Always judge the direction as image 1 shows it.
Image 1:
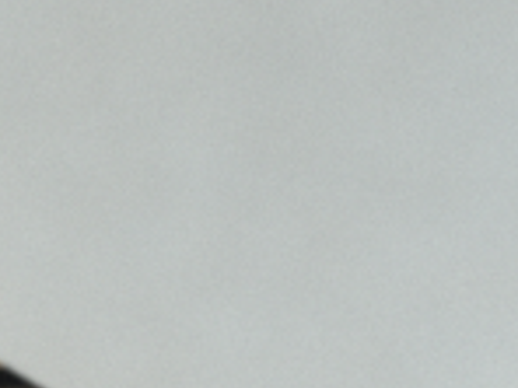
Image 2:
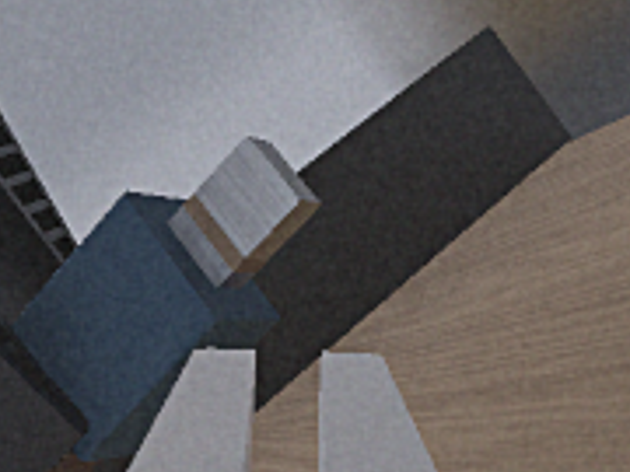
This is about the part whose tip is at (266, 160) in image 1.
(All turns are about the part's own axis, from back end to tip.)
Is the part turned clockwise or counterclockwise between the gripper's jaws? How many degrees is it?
22° counterclockwise
